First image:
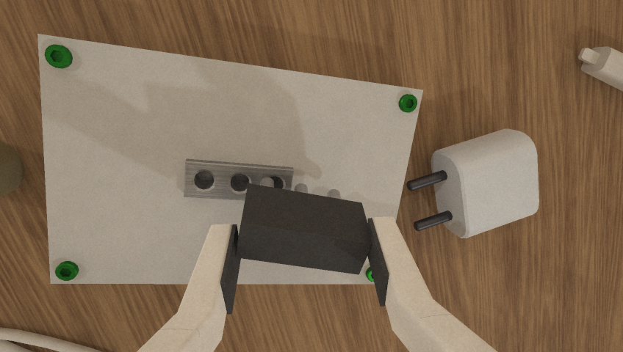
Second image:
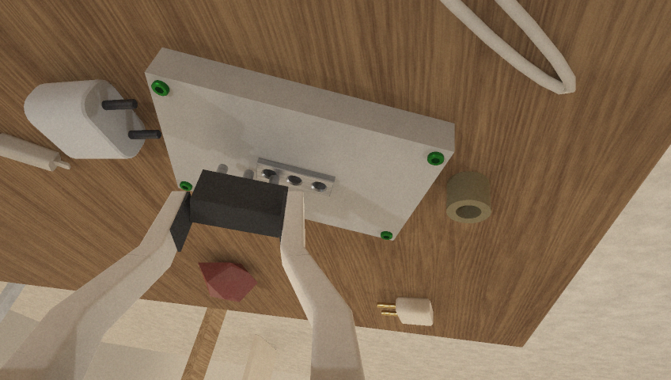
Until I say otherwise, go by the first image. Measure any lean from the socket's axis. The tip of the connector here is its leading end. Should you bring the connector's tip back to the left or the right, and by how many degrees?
The left, 14°
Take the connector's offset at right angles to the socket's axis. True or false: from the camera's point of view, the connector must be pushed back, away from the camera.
False
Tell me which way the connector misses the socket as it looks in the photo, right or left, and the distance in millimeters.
Right, 19.1 millimeters
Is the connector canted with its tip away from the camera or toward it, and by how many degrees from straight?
Tip toward the camera, 13°
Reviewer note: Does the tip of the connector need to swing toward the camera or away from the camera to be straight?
The tip needs to swing 13° away from the camera.
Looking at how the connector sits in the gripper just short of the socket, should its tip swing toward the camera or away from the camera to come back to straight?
Its tip should swing 13° away from the camera.
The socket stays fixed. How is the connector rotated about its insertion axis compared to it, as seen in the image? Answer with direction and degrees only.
clockwise 4 degrees
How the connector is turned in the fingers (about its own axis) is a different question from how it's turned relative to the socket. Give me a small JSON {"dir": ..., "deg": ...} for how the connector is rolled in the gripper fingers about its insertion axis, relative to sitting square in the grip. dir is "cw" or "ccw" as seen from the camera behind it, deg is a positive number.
{"dir": "cw", "deg": 15}
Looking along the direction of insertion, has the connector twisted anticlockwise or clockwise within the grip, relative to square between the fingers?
clockwise
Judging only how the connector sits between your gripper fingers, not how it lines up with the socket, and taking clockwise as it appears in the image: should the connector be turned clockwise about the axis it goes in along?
No
